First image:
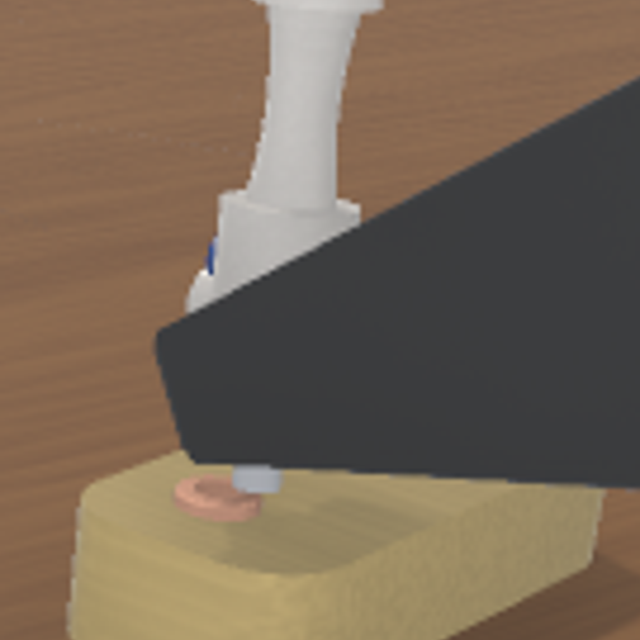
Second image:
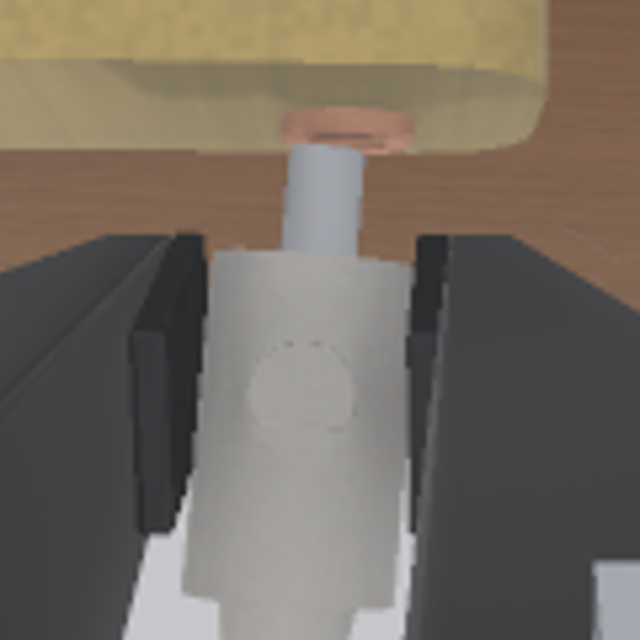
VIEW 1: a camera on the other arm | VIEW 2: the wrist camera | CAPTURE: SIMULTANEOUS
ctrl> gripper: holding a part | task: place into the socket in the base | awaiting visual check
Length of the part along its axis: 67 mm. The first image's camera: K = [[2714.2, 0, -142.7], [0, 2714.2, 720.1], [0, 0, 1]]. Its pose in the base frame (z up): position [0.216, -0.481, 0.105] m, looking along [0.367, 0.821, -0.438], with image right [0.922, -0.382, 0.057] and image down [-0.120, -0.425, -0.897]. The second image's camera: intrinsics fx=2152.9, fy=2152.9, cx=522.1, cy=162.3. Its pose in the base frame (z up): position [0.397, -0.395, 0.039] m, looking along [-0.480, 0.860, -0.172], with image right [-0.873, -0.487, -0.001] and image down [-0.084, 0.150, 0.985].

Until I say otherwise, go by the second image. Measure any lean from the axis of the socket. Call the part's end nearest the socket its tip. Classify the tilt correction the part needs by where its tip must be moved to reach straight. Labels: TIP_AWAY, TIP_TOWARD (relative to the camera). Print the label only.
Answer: TIP_AWAY
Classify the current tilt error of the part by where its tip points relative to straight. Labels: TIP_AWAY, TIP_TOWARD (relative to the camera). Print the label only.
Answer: TIP_TOWARD
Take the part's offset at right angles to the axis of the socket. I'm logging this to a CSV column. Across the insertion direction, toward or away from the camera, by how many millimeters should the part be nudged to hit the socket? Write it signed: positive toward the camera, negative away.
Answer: -3.2
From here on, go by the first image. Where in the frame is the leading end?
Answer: [256, 487]
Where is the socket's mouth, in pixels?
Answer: [219, 489]
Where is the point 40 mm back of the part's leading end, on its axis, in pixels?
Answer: [309, 49]
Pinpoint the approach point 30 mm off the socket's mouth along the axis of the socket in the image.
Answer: [258, 174]
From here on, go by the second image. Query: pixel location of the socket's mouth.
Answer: [347, 144]
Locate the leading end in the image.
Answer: [327, 149]
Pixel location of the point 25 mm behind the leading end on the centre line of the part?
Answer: [290, 572]
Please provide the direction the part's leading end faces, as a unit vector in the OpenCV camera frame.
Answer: [0.08, -0.99, 0.12]
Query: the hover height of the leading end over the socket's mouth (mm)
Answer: 0.9 mm
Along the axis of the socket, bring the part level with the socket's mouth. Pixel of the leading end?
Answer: [328, 134]
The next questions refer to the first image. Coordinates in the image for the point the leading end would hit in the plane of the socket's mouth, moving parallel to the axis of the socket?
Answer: [254, 496]
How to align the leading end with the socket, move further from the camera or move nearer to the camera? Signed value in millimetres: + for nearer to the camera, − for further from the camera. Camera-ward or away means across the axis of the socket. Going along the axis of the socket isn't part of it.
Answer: -0.8
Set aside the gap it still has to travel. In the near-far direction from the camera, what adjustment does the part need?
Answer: Move it farther from the camera.
